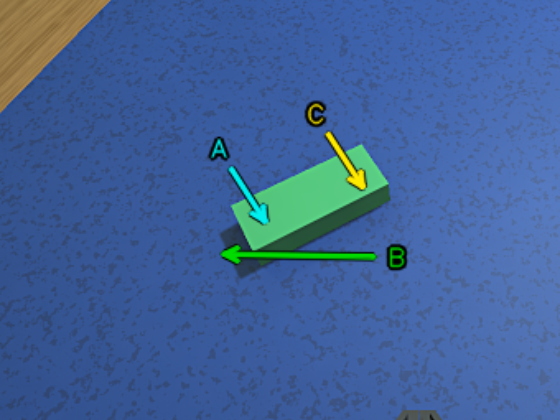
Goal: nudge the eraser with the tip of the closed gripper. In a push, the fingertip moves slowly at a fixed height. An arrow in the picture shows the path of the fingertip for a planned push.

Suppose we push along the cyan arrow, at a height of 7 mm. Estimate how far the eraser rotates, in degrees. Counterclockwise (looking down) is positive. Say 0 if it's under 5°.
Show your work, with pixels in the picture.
The push goes from [231, 169] to [264, 220].
In the picture, it goes mostly down.
The center of mass is at [313, 202].
The push's line passes left of the center of mass.
Pushing down, left of the center of mass, turns it counterclockwise.
Answer: 34
